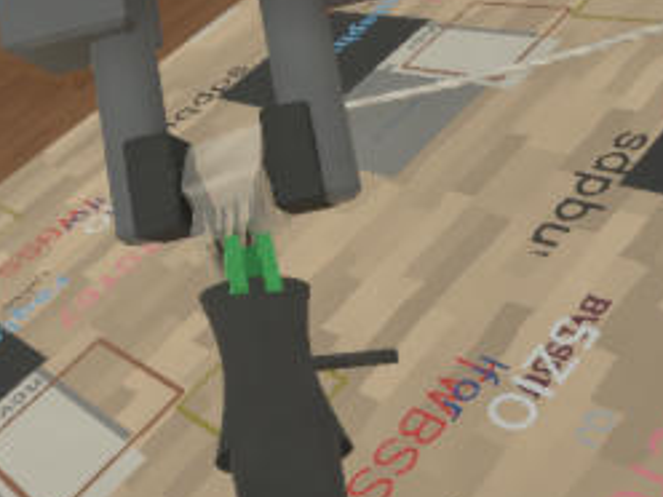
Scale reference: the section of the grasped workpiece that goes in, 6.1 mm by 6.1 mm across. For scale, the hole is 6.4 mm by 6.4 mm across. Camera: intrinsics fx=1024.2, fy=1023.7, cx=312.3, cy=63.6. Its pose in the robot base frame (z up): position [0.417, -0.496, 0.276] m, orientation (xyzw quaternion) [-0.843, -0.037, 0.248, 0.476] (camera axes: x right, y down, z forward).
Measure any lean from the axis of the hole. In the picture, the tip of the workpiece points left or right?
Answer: left
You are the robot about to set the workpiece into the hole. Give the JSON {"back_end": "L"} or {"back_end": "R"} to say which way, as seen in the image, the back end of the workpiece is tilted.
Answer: {"back_end": "R"}
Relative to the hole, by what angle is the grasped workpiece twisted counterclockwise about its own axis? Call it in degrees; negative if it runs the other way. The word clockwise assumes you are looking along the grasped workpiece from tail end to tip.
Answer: -21
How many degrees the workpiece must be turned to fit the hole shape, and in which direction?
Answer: 21° counterclockwise
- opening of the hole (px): (235, 255)
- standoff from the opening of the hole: 0.6 mm
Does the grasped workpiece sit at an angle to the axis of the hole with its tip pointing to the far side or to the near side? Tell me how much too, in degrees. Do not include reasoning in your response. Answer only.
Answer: far side, 3 degrees
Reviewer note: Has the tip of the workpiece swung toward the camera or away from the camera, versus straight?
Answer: The tip has swung 3° away from the camera.
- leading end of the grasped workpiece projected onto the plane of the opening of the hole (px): (247, 250)
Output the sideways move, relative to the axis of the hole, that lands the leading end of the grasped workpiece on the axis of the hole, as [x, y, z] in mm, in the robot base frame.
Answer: [-1.6, -0.7, 0.0]
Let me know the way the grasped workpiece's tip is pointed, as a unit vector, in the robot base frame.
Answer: [-0.49, 0.87, -0.02]
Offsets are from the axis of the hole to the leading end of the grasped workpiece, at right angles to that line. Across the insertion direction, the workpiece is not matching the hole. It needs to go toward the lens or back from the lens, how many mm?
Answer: Back from the lens, 0.8 mm.
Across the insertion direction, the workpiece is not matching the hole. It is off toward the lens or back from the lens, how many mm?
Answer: Toward the lens, 0.8 mm.
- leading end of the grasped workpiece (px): (247, 253)
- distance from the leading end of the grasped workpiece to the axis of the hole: 1.8 mm
